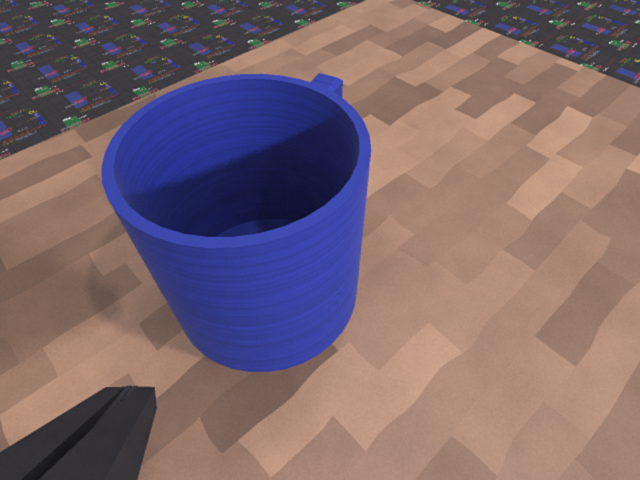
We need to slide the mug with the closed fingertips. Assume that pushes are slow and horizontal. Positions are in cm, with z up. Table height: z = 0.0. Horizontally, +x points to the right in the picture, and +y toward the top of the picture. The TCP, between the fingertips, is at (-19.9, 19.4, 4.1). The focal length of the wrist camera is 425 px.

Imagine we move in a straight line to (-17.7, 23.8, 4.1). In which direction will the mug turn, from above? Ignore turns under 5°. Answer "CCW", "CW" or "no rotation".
no rotation

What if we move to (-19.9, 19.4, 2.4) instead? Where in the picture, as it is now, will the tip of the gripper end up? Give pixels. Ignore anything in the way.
(152, 412)

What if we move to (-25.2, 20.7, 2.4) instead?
(6, 373)

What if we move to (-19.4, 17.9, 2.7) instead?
(155, 459)

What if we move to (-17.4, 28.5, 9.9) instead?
(223, 42)

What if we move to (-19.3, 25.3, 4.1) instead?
(192, 237)

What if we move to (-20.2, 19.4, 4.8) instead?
(112, 385)
